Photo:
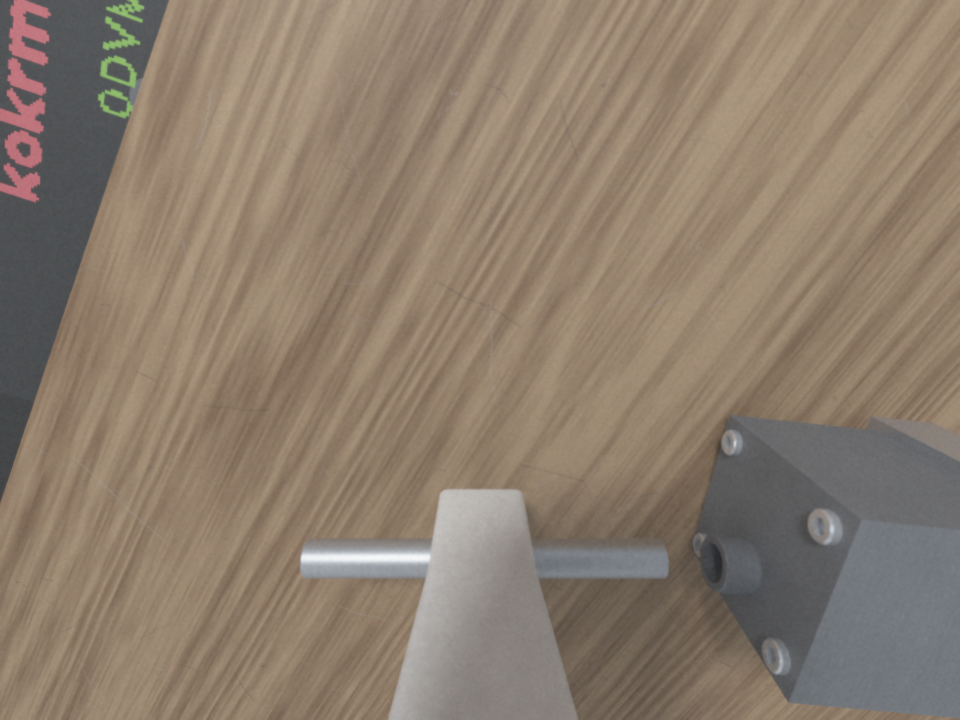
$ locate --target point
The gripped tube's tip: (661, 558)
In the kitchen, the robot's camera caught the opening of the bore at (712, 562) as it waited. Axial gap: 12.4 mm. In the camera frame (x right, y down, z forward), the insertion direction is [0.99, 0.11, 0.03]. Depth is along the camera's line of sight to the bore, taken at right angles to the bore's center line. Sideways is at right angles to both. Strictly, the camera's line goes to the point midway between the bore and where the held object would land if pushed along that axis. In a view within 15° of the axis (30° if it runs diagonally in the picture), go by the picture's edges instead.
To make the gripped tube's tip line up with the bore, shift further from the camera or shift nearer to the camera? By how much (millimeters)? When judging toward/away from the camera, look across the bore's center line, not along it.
further, 1 mm
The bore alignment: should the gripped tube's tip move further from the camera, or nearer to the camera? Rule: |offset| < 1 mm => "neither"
neither
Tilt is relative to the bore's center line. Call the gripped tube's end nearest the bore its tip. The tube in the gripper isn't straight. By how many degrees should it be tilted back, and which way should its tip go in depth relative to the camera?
4°, tip away from the camera
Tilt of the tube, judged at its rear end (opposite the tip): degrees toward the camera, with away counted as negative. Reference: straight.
-4°
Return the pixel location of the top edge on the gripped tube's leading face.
(658, 538)
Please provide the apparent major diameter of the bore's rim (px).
40 px
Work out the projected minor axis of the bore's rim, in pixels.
19 px
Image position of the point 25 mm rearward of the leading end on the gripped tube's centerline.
(553, 558)
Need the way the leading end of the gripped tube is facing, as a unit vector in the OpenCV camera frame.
[1.00, 0.00, 0.00]
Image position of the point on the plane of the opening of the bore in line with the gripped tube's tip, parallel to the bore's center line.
(713, 563)
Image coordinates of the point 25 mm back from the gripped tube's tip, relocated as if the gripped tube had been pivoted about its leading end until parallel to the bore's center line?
(554, 547)
